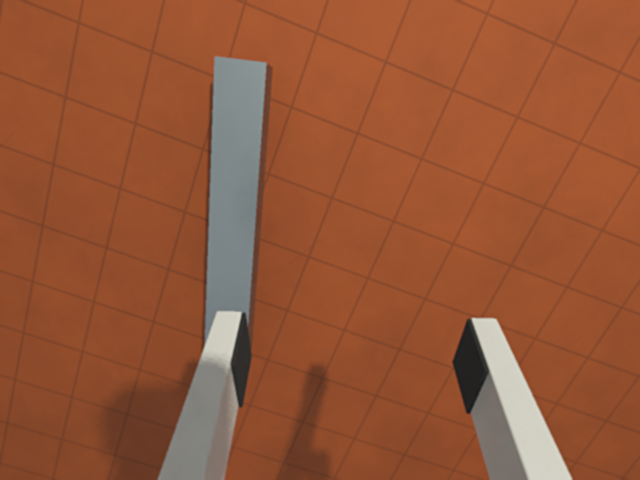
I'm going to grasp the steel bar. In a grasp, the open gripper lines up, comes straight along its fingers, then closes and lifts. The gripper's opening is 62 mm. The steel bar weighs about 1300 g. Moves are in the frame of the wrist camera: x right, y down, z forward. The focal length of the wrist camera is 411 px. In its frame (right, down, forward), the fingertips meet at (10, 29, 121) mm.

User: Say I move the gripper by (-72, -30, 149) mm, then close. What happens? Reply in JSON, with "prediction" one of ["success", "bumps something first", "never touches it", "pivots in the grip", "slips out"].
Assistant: {"prediction": "success"}
